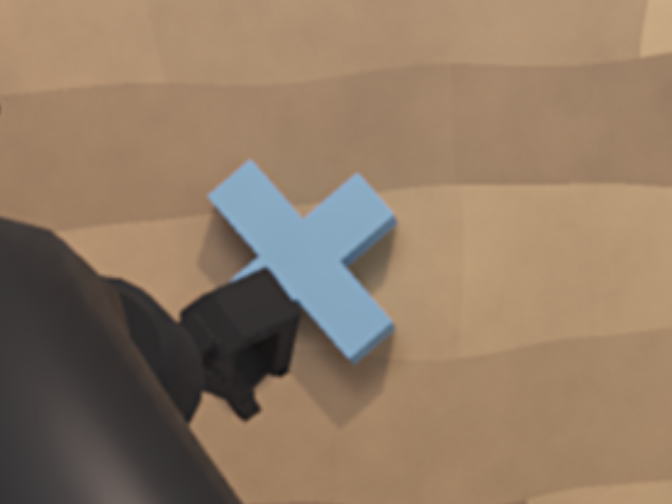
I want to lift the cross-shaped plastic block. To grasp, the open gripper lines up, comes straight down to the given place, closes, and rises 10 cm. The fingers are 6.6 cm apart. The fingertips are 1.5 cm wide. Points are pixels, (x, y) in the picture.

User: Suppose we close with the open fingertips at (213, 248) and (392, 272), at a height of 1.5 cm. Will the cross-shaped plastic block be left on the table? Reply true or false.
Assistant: false
